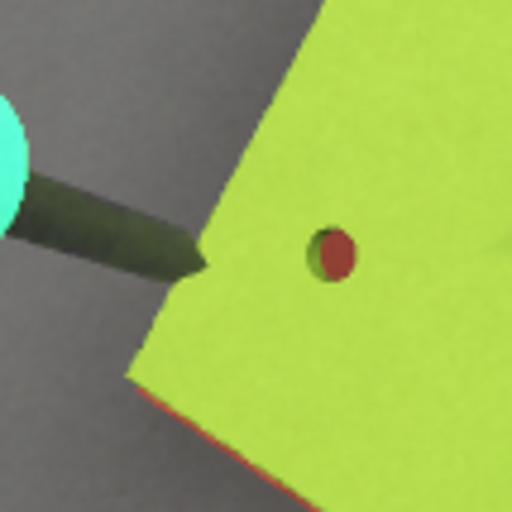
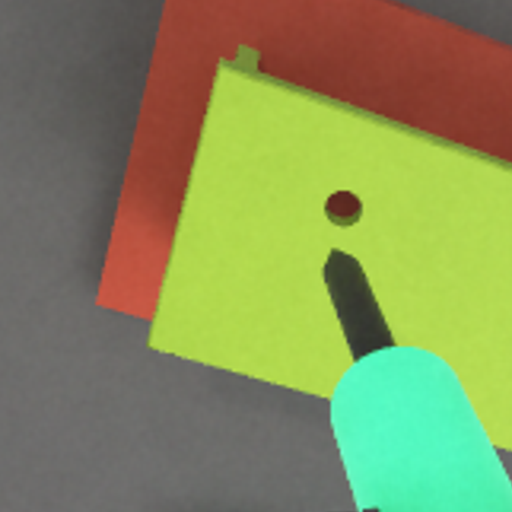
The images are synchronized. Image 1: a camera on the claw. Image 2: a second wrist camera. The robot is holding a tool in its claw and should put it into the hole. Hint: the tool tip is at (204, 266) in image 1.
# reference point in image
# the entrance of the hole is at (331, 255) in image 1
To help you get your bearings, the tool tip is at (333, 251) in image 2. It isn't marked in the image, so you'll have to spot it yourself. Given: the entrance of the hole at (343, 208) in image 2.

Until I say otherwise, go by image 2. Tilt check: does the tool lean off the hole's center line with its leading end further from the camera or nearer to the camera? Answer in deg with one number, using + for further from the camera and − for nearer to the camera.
1
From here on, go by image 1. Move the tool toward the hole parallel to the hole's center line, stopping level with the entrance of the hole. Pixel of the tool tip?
(301, 264)
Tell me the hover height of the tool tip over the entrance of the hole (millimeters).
21 mm
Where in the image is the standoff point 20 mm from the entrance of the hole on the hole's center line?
(241, 255)
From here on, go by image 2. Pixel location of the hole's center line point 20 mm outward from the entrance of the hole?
(346, 269)
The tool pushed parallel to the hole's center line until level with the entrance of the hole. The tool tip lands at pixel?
(332, 189)
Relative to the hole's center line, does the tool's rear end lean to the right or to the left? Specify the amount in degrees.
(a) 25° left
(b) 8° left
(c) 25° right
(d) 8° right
d
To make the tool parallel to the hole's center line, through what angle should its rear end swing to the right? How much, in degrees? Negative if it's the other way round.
-8
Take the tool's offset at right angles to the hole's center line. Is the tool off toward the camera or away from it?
toward
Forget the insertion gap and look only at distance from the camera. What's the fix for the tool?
Move it away from the camera.
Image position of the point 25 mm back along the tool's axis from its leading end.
(370, 340)
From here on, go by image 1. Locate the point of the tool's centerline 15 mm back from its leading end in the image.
(119, 237)
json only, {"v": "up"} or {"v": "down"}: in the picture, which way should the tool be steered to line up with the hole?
{"v": "up"}
